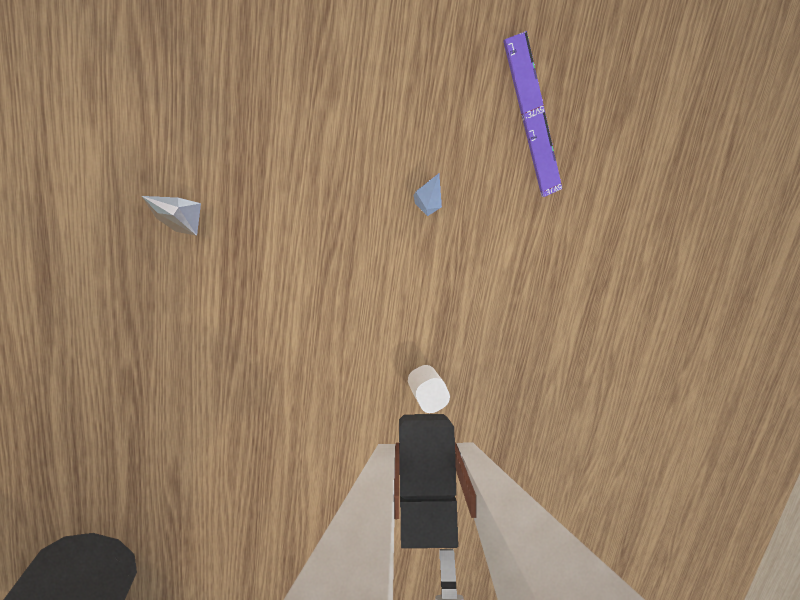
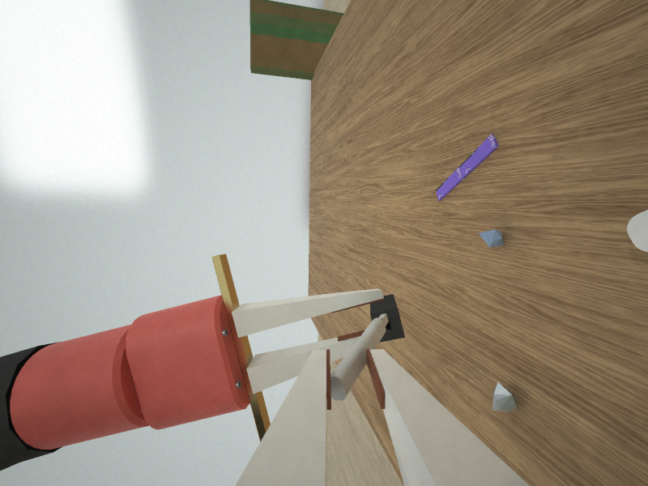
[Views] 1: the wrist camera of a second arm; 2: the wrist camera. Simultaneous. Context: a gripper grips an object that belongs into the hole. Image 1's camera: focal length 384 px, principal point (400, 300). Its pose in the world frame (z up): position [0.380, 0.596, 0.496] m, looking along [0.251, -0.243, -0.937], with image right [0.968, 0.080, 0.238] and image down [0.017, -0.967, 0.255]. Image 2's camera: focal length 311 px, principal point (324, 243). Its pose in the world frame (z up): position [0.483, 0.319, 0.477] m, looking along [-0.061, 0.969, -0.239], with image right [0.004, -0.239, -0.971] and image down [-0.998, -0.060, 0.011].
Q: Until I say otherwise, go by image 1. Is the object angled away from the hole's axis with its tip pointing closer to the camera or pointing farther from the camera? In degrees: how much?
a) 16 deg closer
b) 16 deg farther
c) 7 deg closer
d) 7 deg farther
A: b
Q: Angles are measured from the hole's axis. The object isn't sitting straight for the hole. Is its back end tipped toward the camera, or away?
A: Toward
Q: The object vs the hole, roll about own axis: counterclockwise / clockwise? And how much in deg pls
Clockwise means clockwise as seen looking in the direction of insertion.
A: Hard to tell from this view: probably between 11 deg clockwise and 19 deg counterclockwise. A closer look or another angle would help.
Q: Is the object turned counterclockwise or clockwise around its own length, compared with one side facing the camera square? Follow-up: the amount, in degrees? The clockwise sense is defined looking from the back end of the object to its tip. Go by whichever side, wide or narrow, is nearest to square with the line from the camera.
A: Hard to tell from this view: probably between 25 deg clockwise and 8 deg counterclockwise. I'd look again from closer, or from another side.
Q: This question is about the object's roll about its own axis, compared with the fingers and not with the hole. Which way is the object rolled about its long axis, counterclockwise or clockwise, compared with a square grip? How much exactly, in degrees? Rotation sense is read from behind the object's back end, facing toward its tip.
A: Hard to tell from this view: probably between 8 deg clockwise and 22 deg counterclockwise. I'd look again from closer, or from another side.
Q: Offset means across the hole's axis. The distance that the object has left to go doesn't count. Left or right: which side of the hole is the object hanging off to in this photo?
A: right
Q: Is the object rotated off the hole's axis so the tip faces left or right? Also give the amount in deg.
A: 2 deg left
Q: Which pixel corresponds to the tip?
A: (446, 549)
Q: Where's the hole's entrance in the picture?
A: (427, 536)
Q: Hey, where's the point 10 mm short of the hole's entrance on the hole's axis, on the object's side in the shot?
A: (428, 568)
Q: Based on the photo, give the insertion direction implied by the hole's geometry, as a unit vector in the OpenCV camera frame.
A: [-0.02, -0.99, 0.13]
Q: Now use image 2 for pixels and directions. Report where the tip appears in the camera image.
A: (384, 317)
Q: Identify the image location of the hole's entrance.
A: (387, 325)
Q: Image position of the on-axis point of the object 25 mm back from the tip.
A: (373, 334)
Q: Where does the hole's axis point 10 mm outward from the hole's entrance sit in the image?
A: (388, 331)
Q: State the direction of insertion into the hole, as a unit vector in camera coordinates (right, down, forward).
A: [0.15, -0.06, 0.99]
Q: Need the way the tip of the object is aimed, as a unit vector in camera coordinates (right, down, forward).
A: [0.41, -0.12, 0.90]
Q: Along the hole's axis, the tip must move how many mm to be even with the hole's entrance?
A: 4.2 mm
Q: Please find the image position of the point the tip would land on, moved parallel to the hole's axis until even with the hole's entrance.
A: (384, 315)
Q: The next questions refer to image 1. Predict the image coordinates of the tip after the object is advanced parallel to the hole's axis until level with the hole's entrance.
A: (446, 536)
